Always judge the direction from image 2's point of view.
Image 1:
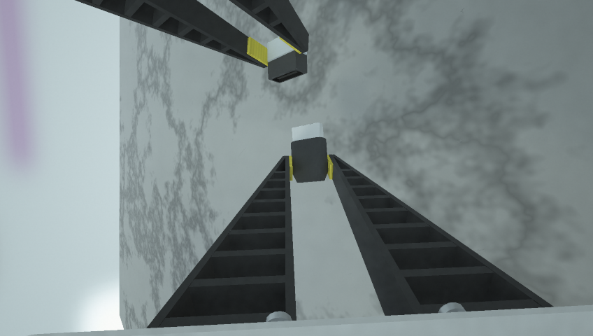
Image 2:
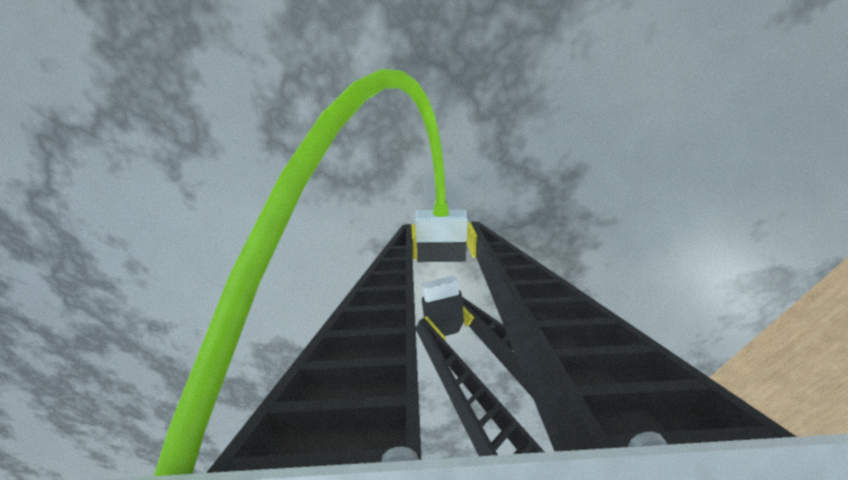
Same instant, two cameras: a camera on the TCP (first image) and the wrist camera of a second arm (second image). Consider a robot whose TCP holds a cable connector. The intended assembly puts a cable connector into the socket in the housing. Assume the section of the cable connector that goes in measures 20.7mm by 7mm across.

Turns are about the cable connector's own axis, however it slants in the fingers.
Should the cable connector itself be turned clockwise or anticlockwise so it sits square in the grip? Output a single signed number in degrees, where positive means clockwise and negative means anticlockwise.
-29
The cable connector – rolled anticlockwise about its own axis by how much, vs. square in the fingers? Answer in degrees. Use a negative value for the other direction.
-29
